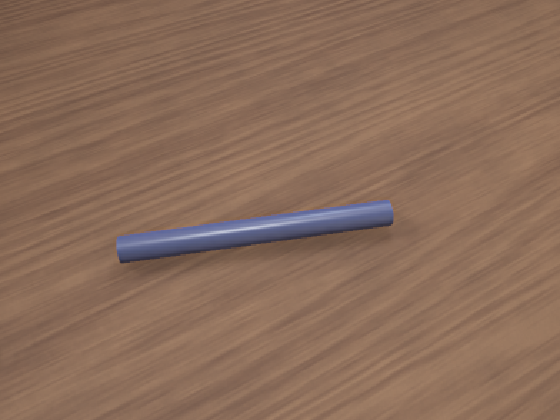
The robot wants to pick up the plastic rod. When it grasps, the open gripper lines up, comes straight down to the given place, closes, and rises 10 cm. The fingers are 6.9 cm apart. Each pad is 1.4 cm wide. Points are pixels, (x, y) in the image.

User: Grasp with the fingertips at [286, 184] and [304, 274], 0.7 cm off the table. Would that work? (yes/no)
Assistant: yes
